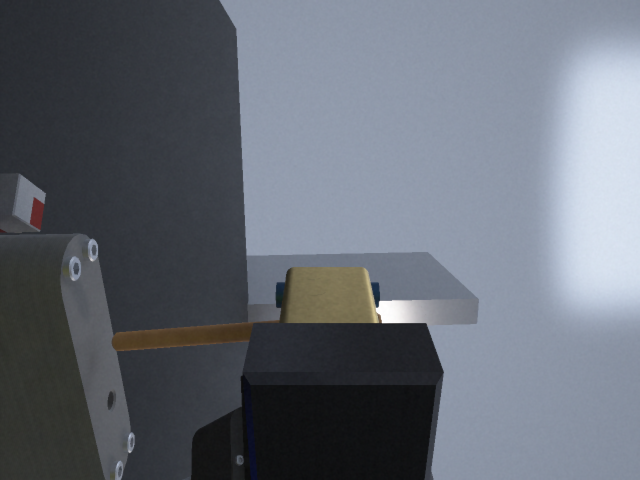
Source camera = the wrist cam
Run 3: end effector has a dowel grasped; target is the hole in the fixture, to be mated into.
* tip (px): (114, 342)
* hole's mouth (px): (111, 400)
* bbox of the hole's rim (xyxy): [108, 391, 115, 410]
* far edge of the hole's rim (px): (115, 399)
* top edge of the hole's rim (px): (112, 391)
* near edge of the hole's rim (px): (108, 401)
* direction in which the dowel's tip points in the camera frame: [-1.00, 0.08, 0.03]
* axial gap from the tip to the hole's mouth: 4.1 mm
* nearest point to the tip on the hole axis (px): (127, 399)
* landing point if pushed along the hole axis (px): (97, 342)

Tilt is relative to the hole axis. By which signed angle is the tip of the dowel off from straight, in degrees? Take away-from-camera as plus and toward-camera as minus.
+5°

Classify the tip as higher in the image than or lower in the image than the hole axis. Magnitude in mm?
higher, 14.6 mm

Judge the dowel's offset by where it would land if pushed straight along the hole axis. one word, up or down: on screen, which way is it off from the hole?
up

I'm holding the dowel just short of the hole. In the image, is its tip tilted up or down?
Down

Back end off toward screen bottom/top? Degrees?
Toward screen top, 2°

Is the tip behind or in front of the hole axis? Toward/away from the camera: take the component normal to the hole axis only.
in front

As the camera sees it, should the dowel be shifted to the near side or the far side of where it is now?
the far side
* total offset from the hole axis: 19.1 mm
